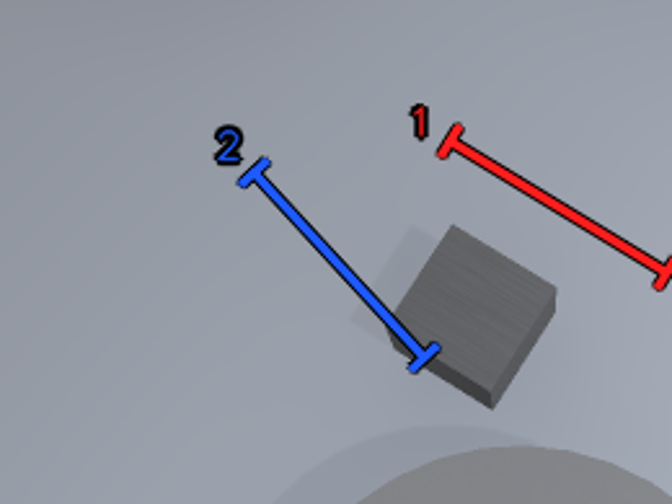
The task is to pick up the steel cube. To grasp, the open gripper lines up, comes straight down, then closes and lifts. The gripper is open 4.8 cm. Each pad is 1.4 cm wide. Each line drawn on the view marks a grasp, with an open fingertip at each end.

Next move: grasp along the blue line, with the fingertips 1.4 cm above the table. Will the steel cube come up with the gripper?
No.
